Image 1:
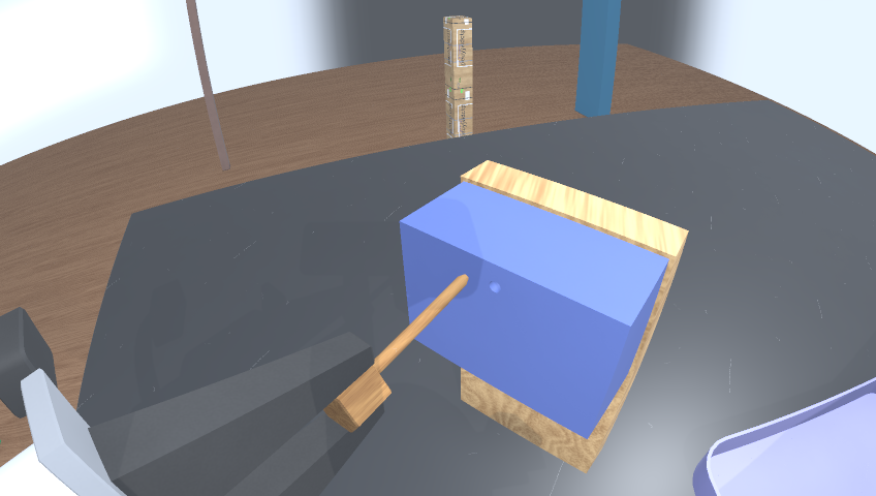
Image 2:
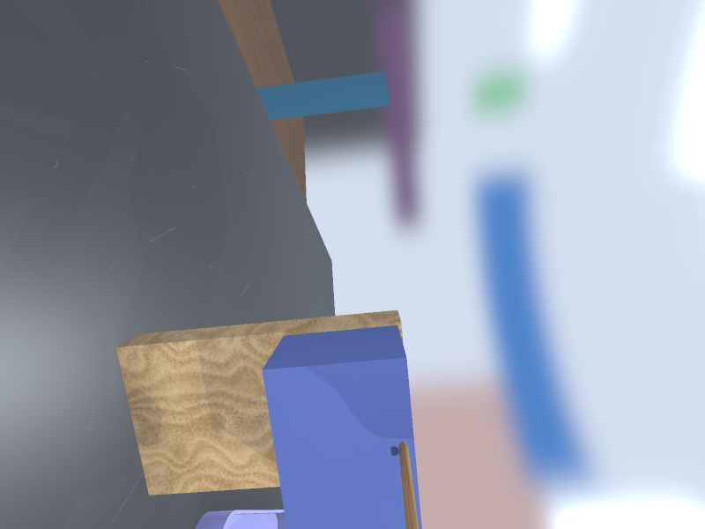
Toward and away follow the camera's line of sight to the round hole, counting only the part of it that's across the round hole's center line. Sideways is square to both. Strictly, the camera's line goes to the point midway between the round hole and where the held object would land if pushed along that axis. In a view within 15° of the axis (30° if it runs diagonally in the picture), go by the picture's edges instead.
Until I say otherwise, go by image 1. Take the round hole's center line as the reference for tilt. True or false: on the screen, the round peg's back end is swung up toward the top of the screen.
False
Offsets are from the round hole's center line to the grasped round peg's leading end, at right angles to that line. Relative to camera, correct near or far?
Near
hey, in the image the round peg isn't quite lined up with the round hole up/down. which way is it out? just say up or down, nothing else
up
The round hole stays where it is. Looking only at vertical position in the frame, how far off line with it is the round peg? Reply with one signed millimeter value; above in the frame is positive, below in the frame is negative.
+9 mm
